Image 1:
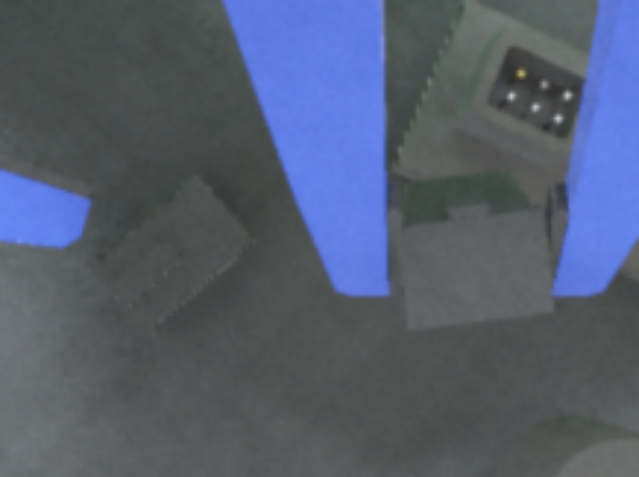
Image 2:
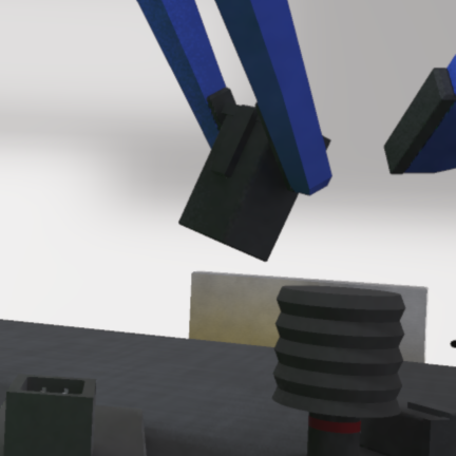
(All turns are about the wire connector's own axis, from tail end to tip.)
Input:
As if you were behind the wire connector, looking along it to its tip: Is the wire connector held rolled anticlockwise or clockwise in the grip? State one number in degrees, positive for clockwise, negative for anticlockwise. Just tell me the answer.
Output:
-8
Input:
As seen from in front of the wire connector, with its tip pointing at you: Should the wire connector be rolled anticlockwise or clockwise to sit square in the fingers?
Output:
Anticlockwise
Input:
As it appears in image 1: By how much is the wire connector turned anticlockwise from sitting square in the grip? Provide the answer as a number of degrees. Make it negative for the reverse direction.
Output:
+8
